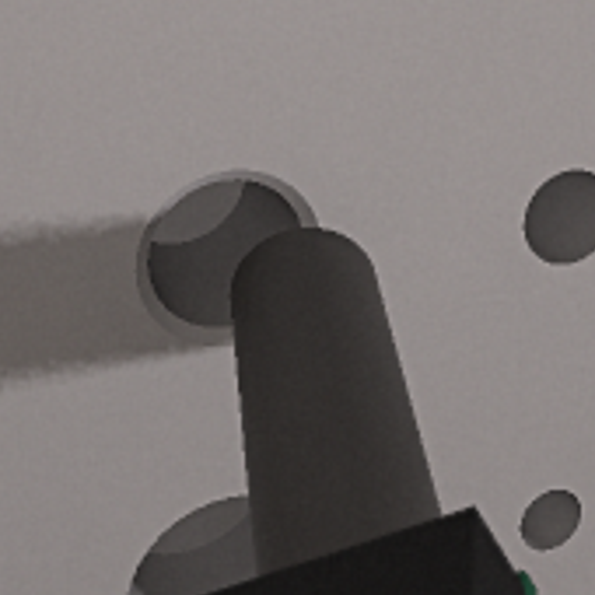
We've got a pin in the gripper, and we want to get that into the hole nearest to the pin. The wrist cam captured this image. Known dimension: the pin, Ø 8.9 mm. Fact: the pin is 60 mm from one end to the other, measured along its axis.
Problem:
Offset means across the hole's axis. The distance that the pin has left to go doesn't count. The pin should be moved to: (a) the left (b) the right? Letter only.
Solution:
a

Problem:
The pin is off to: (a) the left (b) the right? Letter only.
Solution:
b

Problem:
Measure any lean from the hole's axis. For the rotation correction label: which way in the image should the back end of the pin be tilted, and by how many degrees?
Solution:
Right, 12°

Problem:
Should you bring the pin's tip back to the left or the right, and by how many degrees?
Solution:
The left, 12°

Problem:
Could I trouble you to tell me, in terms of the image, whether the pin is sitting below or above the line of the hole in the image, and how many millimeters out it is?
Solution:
Below, 2 mm

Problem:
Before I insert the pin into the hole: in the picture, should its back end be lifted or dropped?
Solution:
Lifted
